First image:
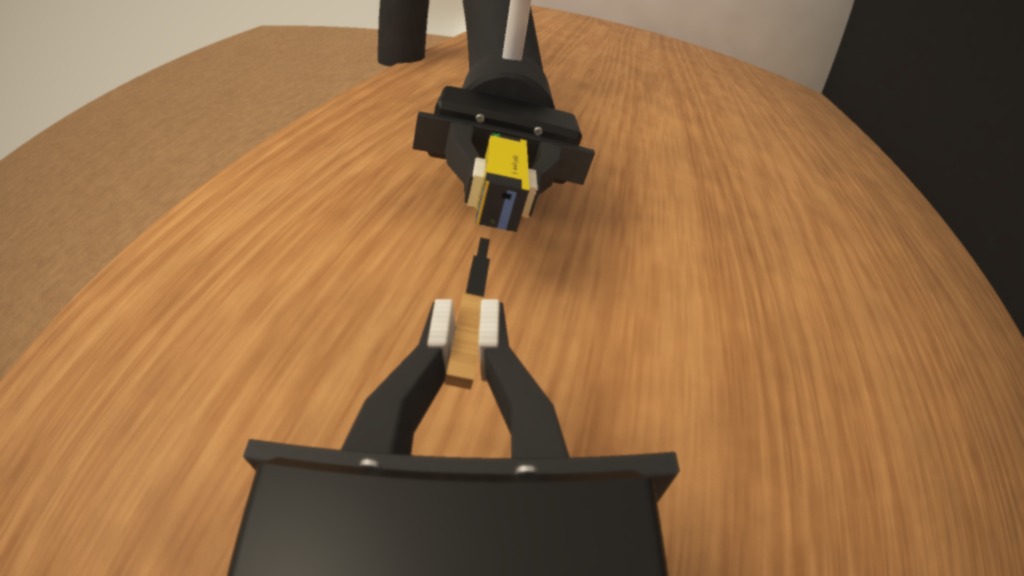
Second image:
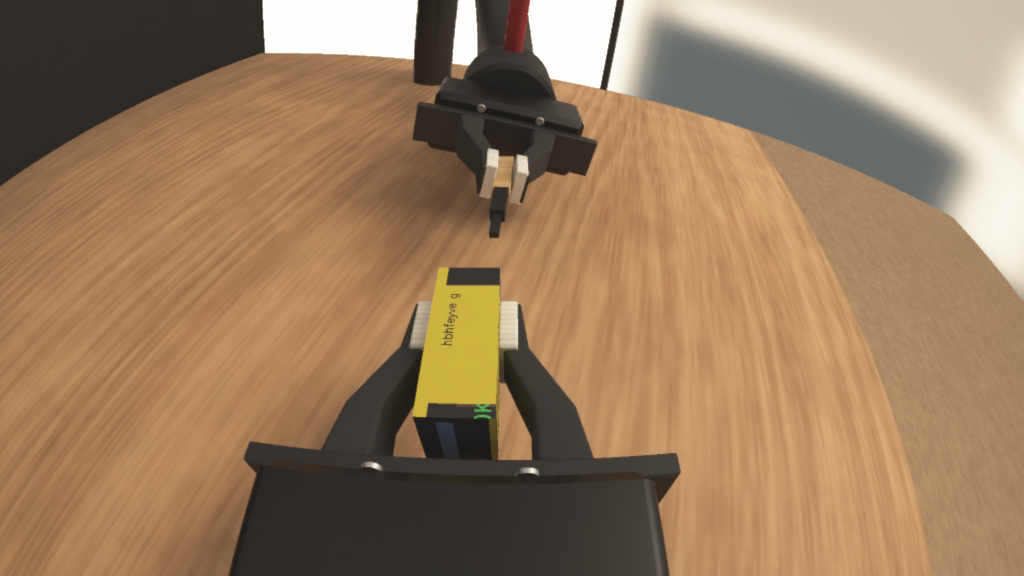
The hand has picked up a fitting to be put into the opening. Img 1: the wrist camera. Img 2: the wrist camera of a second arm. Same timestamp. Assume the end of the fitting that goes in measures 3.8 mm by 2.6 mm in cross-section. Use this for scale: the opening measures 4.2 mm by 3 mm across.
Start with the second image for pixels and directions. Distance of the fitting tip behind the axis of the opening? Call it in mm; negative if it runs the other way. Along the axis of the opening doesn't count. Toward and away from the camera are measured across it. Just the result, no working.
3.3
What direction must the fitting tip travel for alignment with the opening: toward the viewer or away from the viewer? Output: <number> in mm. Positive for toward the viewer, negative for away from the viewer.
3.3
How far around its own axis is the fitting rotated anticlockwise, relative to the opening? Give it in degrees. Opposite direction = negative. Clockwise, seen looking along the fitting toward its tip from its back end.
0
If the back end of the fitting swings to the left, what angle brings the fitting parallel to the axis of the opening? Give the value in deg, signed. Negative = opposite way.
3
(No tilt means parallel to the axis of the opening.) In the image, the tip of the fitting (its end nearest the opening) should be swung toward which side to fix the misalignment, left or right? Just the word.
right
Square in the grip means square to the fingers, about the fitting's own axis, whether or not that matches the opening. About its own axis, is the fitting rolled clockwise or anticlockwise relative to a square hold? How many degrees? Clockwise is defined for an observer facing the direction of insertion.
13 deg clockwise
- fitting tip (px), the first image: [484, 240]
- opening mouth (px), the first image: [506, 196]
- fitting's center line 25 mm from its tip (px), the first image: [476, 282]
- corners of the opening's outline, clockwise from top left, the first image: [502, 192], [512, 194], [510, 199], [501, 197]
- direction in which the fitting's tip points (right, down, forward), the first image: [0.06, -0.66, 0.75]
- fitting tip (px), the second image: [493, 235]
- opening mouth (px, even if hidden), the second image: [467, 278]
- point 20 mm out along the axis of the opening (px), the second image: [472, 243]
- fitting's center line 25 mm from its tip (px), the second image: [499, 202]
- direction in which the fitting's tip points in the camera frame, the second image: [-0.06, 0.65, -0.75]
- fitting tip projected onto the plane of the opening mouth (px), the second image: [491, 288]
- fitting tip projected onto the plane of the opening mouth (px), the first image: [488, 200]
